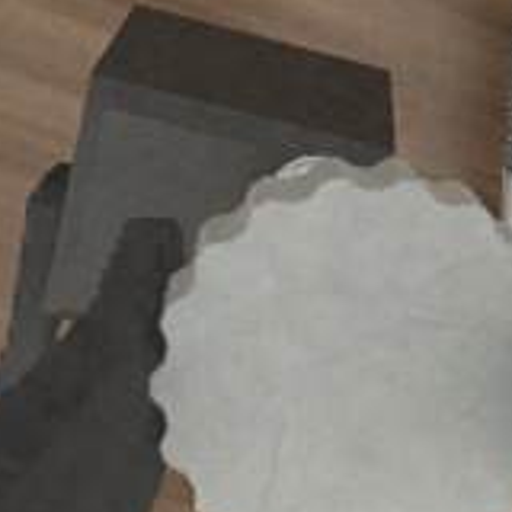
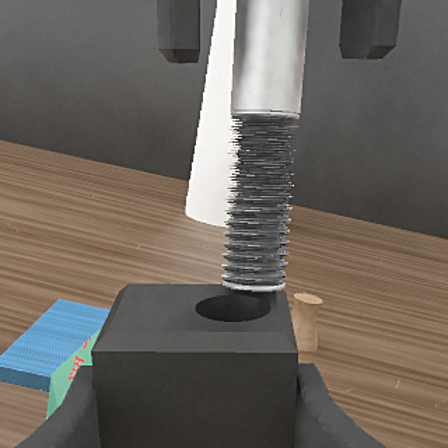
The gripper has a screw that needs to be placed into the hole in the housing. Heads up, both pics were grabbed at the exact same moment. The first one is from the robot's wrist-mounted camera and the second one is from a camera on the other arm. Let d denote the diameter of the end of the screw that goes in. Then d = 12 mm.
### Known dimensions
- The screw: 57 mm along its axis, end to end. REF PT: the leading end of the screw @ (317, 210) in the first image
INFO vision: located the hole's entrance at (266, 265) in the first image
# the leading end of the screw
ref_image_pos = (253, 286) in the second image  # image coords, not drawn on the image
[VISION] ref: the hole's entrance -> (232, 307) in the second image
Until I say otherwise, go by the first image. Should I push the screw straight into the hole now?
No. Swing the screw's back end 3.9° to the left and 8.4° away from the viewer, pivoting on its tip. Shift the screw 5 mm to the left and 7 mm away from the viewer. Then slide it straight in.
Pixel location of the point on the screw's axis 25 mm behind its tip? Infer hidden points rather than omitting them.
(333, 269)
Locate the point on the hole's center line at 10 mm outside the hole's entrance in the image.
(260, 302)
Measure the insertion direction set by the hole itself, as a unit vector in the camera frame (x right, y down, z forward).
[-0.01, -0.39, 0.92]
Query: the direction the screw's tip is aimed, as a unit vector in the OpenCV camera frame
[-0.10, -0.26, 0.96]
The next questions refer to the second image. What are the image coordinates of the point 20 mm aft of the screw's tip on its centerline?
(261, 170)
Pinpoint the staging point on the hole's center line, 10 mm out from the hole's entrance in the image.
(233, 250)
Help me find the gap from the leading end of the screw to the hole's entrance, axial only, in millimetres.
1 mm
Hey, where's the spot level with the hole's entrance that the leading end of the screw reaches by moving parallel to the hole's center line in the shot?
(252, 292)
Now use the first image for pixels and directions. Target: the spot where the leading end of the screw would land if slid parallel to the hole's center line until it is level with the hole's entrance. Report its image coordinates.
(317, 206)
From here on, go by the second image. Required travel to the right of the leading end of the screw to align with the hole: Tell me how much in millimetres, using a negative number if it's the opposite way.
-3
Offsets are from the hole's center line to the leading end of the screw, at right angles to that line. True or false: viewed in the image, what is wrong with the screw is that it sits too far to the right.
True
